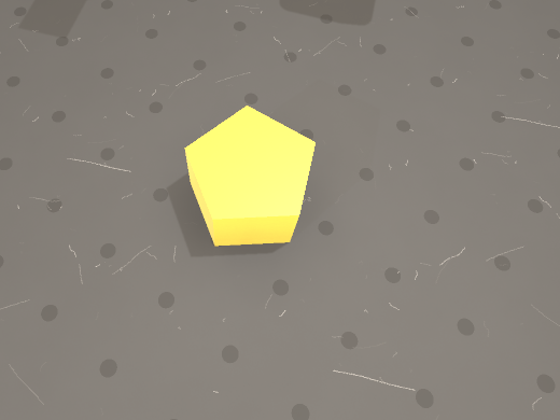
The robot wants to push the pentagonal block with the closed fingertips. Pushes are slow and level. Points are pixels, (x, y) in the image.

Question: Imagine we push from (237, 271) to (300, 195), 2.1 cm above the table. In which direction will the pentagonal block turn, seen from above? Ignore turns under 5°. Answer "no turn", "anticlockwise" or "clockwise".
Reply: anticlockwise
